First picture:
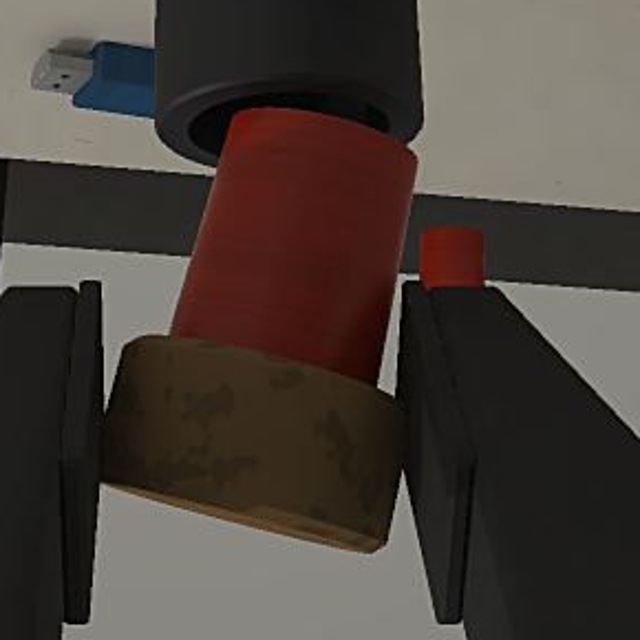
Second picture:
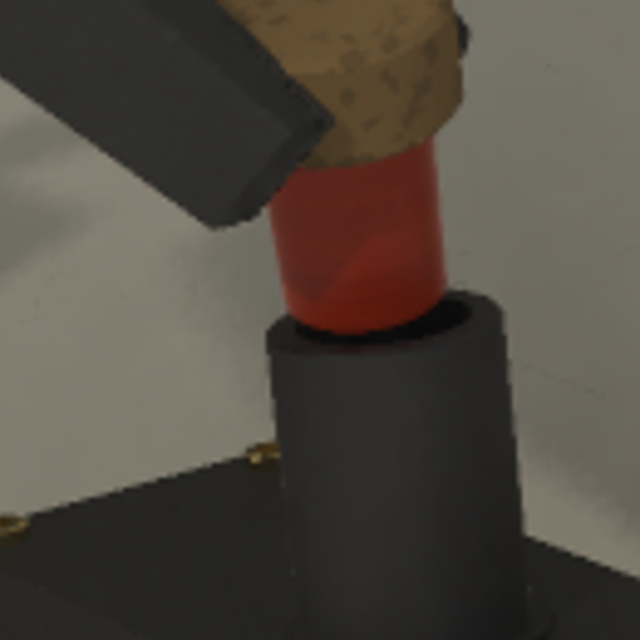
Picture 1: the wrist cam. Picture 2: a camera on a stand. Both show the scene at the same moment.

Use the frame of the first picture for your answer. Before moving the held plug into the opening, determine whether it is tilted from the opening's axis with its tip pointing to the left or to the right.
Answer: Right
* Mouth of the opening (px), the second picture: (384, 320)
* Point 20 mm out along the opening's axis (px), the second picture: (364, 130)
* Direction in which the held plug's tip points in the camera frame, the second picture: [0.09, 0.86, 0.50]
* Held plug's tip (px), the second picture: (365, 288)
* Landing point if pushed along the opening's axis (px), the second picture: (368, 311)

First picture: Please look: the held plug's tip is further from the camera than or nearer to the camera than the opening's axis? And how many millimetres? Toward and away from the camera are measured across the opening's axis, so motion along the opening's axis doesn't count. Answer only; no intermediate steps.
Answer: Nearer, 3.0 mm

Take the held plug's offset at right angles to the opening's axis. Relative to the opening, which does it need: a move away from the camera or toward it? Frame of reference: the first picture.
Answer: away
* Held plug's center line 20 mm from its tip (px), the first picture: (271, 363)
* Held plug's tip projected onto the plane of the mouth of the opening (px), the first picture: (323, 117)

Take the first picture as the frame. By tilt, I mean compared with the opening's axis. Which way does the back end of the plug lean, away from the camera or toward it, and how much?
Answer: Away from the camera, 4.5 degrees.

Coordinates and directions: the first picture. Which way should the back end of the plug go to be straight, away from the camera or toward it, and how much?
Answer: Toward the camera, 4.5 degrees.
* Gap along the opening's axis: 2.4 mm

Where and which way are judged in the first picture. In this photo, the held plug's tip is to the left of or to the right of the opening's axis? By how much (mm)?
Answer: Right, 3.1 mm
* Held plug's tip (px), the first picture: (324, 142)
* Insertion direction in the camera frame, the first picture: [0.00, -0.93, 0.37]
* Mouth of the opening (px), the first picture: (288, 130)
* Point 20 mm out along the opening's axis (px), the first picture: (294, 347)
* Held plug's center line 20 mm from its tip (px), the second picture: (342, 119)
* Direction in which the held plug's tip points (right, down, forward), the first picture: [0.25, -0.93, 0.26]

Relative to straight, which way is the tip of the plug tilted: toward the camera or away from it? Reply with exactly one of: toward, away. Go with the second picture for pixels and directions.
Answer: away

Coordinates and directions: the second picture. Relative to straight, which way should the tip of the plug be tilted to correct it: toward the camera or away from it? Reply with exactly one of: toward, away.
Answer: toward
